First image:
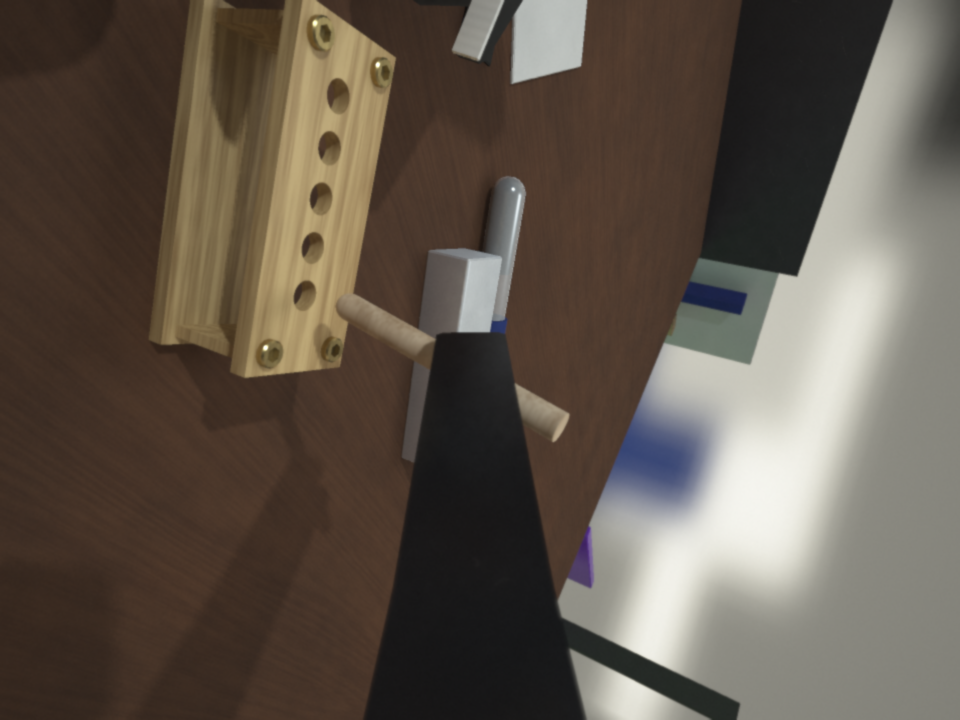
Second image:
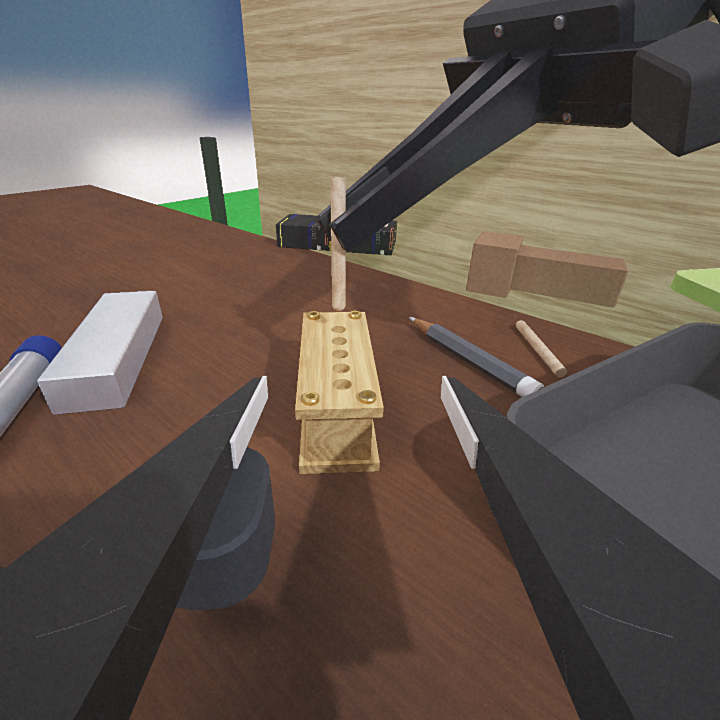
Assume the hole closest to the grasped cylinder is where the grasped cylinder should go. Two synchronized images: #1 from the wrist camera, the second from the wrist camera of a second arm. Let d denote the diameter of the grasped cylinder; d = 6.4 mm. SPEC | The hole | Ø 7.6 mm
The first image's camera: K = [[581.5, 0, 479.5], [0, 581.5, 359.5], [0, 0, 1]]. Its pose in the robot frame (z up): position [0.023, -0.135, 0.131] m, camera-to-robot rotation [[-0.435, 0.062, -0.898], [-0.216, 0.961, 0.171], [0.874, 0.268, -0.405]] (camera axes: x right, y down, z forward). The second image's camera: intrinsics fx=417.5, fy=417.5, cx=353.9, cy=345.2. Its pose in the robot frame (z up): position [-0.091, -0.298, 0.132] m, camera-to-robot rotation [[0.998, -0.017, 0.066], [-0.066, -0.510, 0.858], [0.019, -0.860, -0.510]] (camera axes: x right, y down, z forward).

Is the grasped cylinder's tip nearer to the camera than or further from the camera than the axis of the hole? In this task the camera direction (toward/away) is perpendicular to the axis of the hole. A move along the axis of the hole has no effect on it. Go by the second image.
nearer

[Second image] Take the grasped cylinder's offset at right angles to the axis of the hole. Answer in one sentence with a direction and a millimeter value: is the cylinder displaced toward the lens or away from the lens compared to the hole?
It is displaced 1.0 mm toward the lens.
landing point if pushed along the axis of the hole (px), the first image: [305, 291]
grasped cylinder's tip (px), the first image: [340, 301]
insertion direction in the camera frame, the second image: [-0.02, 0.86, 0.51]
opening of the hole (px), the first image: [305, 295]
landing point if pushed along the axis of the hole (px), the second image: [338, 330]
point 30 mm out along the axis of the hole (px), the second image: [338, 271]
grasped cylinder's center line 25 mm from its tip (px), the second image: [338, 257]
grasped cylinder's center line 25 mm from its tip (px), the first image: [424, 349]
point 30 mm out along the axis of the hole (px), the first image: [408, 326]
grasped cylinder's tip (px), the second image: [338, 310]
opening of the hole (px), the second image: [338, 329]
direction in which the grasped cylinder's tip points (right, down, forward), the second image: [-0.01, 0.94, 0.33]

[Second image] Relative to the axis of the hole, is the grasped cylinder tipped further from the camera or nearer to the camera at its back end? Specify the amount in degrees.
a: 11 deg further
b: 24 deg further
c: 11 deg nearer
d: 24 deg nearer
a
